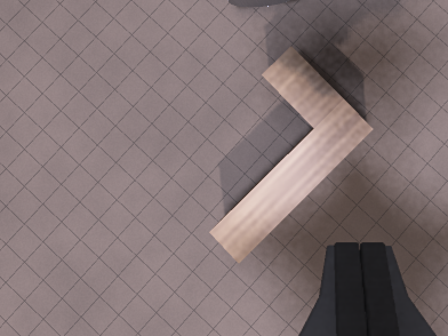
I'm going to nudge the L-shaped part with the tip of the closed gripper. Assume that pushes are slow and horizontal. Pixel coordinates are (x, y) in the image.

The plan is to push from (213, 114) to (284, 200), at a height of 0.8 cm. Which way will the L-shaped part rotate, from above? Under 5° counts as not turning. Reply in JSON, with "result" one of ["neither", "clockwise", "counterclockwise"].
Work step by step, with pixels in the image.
In the image, it goes mostly down.
The center of mass is at (297, 149).
The push's line passes left of the center of mass.
Pushing down, left of the center of mass, turns it counterclockwise.
Answer: {"result": "counterclockwise"}
